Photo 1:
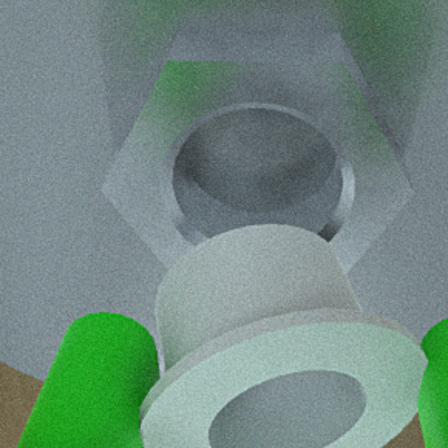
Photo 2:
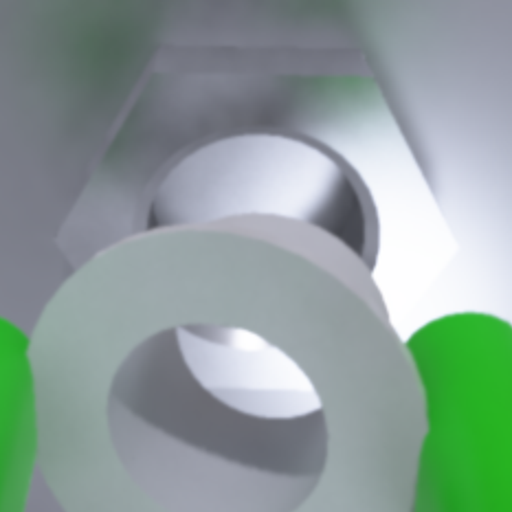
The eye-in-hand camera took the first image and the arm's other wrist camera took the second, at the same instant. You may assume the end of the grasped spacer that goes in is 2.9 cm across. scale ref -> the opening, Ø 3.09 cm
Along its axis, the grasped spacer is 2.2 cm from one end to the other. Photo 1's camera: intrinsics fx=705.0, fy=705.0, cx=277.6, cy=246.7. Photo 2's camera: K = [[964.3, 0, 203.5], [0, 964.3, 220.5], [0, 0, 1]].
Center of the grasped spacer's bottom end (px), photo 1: [250, 295]
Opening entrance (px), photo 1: [257, 191]
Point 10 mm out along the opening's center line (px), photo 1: [255, 224]
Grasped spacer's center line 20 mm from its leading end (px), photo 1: [284, 406]
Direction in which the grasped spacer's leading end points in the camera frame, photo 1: [-0.25, -0.69, 0.68]
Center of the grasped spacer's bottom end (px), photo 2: [265, 333]
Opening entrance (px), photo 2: [255, 243]
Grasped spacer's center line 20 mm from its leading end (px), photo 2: [220, 418]
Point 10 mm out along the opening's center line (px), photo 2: [258, 279]
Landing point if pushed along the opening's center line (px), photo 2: [258, 232]
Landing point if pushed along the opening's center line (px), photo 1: [256, 200]
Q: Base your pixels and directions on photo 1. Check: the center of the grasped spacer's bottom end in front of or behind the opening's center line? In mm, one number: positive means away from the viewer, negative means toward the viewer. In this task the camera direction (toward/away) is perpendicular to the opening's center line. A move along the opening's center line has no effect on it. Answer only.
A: +2
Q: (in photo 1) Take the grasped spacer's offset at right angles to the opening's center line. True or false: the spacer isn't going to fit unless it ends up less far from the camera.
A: True
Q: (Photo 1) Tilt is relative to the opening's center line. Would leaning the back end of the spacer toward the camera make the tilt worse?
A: No
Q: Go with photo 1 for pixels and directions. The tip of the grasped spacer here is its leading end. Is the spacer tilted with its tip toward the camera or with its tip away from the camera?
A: It's tilted 6.8° with its tip toward the camera.
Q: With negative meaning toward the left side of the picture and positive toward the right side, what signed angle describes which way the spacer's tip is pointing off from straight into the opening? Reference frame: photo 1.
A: -15.4°
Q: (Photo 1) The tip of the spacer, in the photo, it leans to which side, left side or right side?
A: left
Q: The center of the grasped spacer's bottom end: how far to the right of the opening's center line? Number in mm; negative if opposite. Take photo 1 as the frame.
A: 0
